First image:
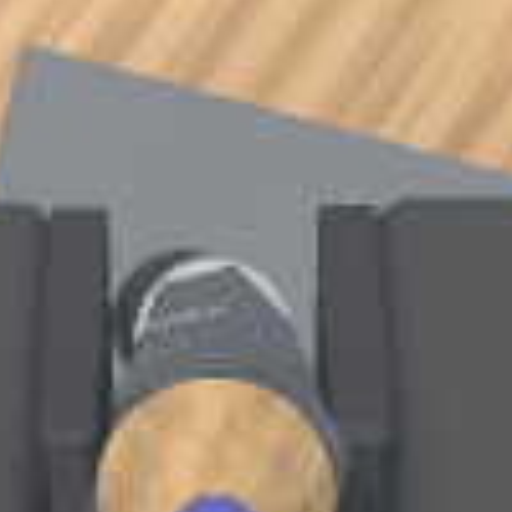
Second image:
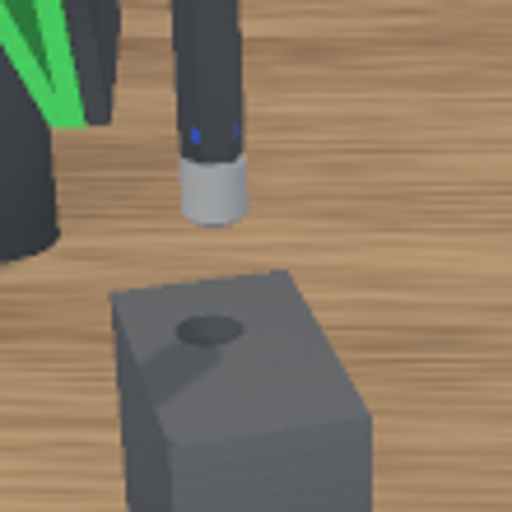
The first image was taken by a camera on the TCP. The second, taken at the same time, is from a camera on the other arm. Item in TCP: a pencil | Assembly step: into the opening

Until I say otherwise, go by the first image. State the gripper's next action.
Move the pencil 1.9 mm left and 0.9 mm down in the image. Then guide it straight in.

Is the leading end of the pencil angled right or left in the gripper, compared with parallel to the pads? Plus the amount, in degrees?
0°
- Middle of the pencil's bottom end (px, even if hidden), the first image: (213, 329)
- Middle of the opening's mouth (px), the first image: (185, 324)
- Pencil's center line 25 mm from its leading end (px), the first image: (214, 362)
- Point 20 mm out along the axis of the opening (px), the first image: (182, 345)
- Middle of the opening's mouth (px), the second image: (209, 328)
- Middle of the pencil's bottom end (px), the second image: (215, 216)
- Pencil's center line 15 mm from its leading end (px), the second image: (210, 113)
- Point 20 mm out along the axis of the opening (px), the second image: (203, 200)
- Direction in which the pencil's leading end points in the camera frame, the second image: [0.00, 0.86, 0.51]
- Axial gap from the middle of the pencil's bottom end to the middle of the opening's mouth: 18.1 mm
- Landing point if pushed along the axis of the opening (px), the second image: (220, 332)
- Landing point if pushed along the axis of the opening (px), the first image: (213, 311)

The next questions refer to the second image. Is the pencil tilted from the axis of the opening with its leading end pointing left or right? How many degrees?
0°
